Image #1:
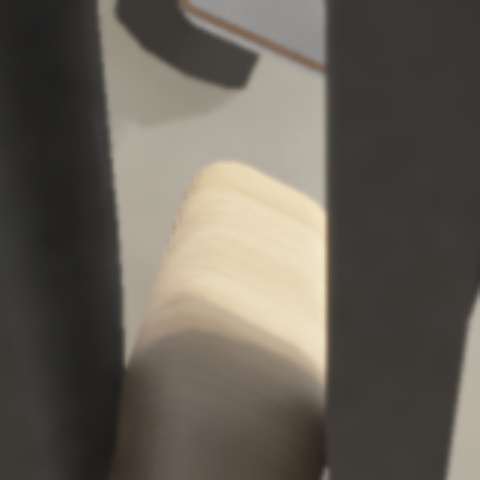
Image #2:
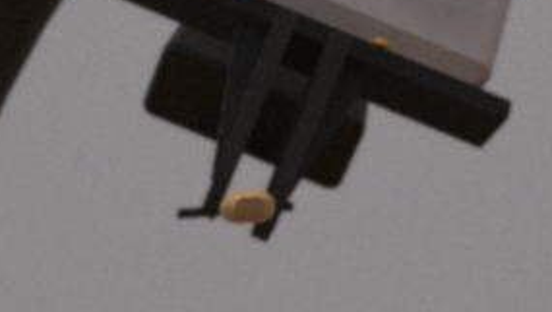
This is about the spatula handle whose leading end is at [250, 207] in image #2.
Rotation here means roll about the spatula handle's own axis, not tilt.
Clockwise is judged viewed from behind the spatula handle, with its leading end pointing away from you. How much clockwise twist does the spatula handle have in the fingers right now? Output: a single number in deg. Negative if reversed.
26.2
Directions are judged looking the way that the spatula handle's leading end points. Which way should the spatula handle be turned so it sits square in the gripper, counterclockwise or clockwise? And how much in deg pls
Counterclockwise, 26.2 degrees
